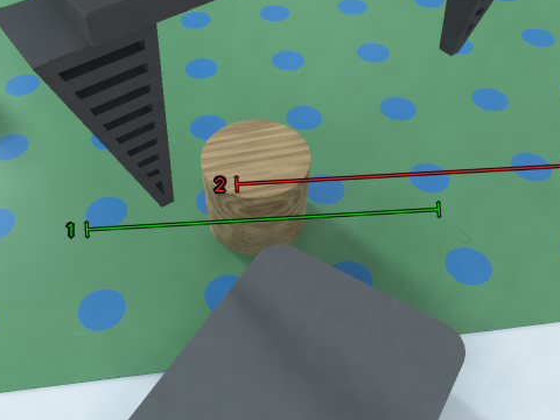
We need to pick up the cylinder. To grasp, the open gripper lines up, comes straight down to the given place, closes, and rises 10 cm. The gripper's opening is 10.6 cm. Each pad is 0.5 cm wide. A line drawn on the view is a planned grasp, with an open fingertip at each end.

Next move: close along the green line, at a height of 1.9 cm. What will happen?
A finger catches its edge, and pushes it aside.
